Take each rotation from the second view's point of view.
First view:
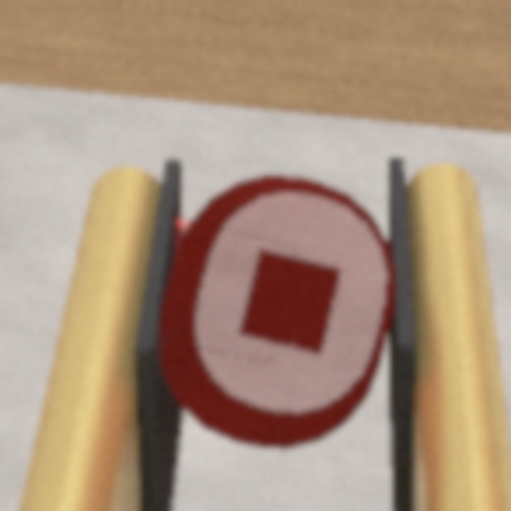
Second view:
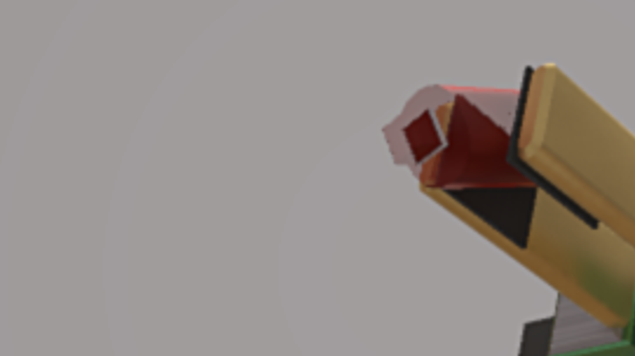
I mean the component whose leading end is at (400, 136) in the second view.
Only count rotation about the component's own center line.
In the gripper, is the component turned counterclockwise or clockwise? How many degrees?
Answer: counterclockwise, 14°

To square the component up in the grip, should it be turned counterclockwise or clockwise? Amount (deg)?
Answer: clockwise, 14°
